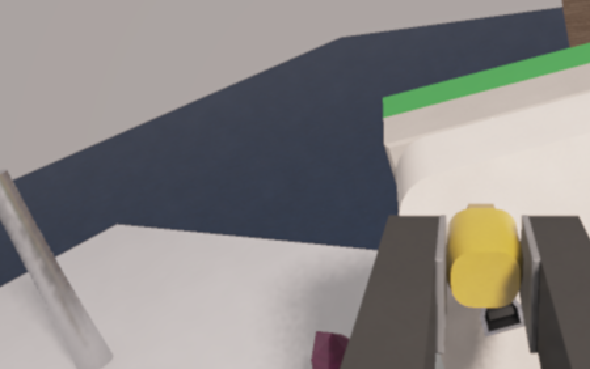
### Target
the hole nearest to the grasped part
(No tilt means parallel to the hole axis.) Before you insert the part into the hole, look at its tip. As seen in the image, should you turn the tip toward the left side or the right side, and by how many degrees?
The left side, 5 degrees
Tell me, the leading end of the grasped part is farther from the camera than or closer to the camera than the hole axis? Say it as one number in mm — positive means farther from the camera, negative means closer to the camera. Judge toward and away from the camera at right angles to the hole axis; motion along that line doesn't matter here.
-32
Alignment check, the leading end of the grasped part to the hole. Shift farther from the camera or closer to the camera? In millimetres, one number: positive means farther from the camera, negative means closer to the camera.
32
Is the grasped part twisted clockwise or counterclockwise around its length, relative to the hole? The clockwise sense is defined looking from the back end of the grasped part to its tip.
clockwise
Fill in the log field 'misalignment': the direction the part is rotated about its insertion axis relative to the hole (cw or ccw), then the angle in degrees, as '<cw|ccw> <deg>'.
cw 14
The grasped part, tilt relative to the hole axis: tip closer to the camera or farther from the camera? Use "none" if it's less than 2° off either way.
farther
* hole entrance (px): [501, 314]
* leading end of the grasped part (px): [480, 218]
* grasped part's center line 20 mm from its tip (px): [483, 249]
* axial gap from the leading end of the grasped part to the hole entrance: 9 mm
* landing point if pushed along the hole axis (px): [475, 203]
